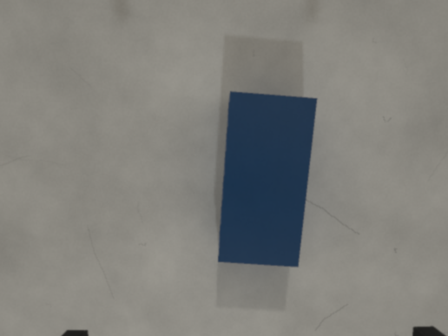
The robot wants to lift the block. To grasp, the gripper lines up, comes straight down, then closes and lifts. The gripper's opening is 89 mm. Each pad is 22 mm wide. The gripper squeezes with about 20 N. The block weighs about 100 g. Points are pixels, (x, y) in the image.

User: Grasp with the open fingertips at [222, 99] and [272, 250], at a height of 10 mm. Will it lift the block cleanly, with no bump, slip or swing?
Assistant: No
